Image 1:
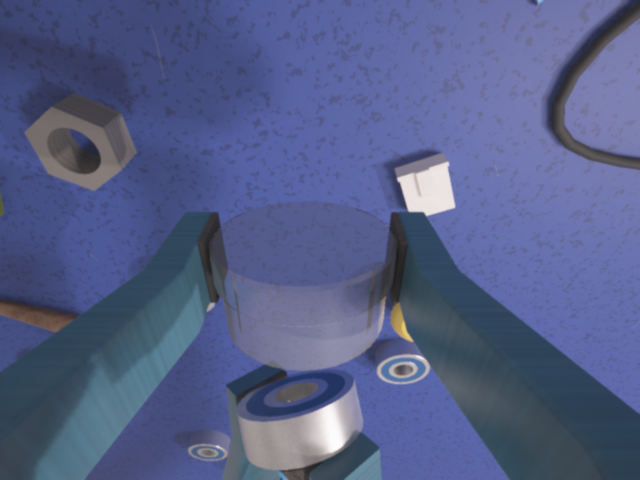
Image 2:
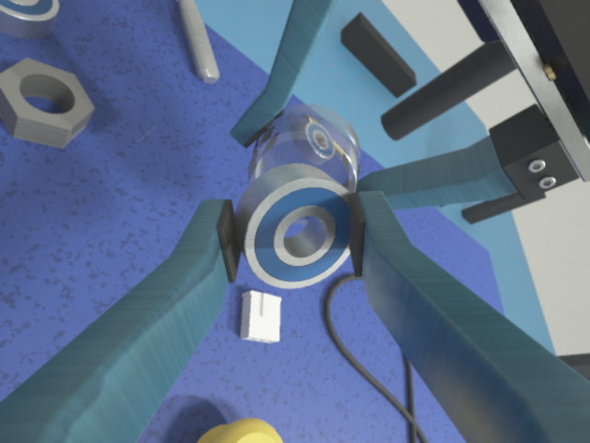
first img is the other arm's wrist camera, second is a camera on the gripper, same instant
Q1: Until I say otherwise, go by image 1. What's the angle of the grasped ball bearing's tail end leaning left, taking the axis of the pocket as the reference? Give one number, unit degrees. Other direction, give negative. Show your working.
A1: Leading end at [296, 391]
10 mm back along its center line: [303, 424]
If it were straight, that would be at [296, 413]
The difference has a component of 5.8 px right
At about 3.24 px/mm, that's 5.8 / 3.24 = 1.8 mm
Its tail end leans asin(1.8 / 10) = 10° that way, so its leading end points left
So: -10
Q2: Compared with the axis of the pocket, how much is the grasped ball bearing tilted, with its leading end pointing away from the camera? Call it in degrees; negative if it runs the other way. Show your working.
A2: Leading end at [296, 391]
10 mm back along its center line: [303, 424]
If it were straight, that would be at [296, 413]
The difference has a component of 14.3 px towards the camera
At about 2.87 px/mm, that's 14.3 / 2.87 = 5.0 mm
Its tail end leans asin(5.0 / 10) = 30° that way, so its leading end points away from the camera
So: +30
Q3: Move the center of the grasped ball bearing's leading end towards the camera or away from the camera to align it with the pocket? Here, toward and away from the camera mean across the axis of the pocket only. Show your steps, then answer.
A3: Image 1: leading end at [296, 391], pocket at [305, 312]
Image 2: leading end at [289, 218], pocket at [301, 183]
Let g be the gap along the axis, d the offset away from image 1's camera, and s the offset to the right in image 1
s ≈ -3.5 mm
In image 1 it looks 23.7 mm out along the axis: 0.78 g - 0.63 d - 0.01 s = 23.7
In image 2 it looks 11.7 mm out along the axis: 0.55 g + 0.65 d + 0.52 s = 11.7
Solving: g = 28.0 mm, d = -2.9 mm
So: away
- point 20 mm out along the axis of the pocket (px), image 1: [306, 364]
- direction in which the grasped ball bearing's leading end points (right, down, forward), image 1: [-0.21, -0.98, 0.03]
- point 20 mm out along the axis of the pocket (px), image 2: [293, 214]
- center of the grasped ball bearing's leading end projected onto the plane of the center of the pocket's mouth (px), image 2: [301, 172]
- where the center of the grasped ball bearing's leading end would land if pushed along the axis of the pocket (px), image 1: [292, 319]
